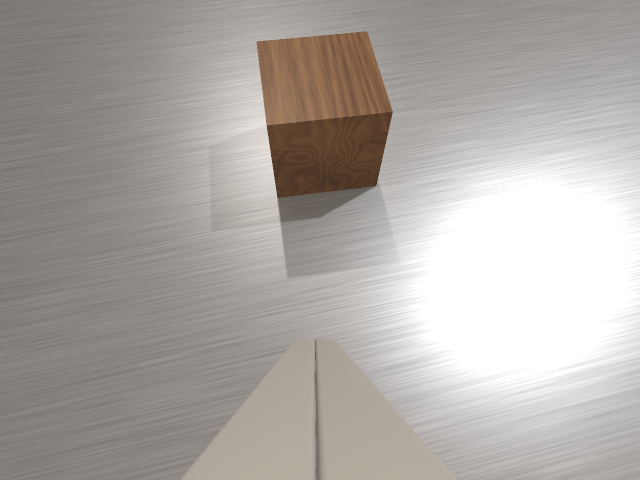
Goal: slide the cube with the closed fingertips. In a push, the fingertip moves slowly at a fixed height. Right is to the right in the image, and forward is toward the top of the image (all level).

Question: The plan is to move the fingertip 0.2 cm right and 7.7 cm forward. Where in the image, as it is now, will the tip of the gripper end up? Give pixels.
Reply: [320, 160]

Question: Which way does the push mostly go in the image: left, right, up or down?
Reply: up

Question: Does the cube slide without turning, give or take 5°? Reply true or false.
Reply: true
